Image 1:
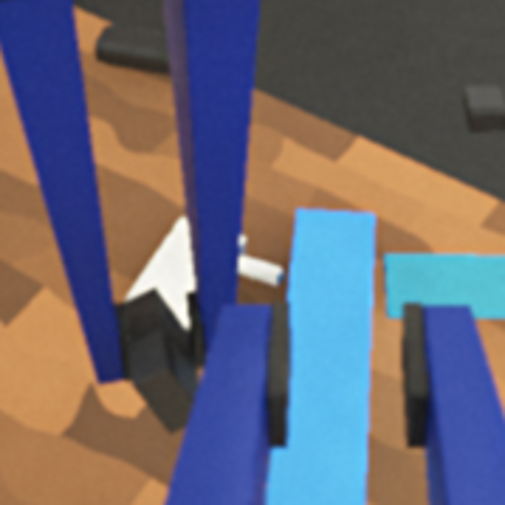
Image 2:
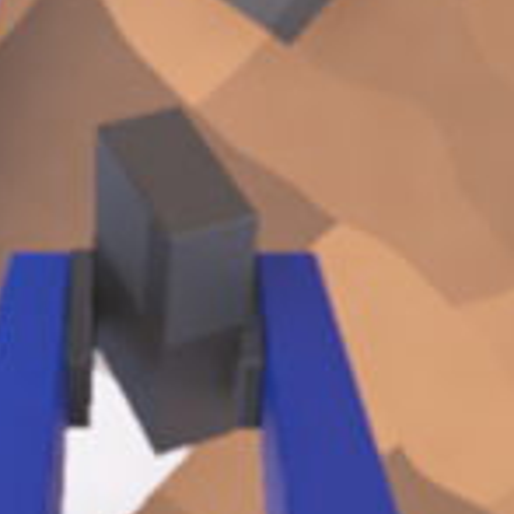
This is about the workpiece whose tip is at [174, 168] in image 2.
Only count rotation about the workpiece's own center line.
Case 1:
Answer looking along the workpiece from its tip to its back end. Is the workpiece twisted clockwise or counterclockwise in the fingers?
counterclockwise
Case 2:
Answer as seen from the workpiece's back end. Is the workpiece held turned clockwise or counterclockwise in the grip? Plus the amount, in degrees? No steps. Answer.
clockwise, 24 deg
